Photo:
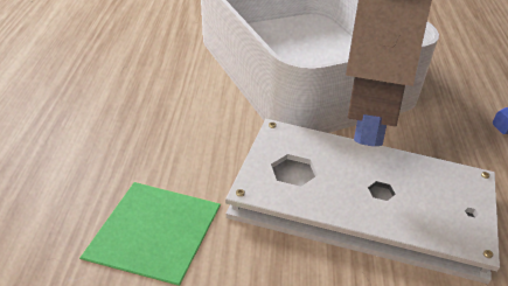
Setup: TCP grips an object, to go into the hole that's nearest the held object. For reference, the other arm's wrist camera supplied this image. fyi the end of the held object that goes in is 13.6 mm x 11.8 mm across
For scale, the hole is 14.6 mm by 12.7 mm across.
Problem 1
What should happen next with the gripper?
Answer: Swing the object's back end 5° right and 27° closer to the camera, pivoting on its tip. Move the object 12.6 mm right. Then slide it straight in.
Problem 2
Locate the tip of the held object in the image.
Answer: [368, 143]
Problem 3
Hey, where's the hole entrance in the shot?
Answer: [381, 190]
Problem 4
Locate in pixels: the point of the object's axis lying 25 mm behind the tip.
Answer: [378, 87]
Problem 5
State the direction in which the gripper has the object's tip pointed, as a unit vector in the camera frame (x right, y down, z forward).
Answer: [-0.14, 0.92, 0.37]
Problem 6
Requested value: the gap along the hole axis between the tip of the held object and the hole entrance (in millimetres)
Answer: 25.6
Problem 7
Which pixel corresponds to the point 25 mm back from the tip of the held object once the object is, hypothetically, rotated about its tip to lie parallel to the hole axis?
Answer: [380, 96]
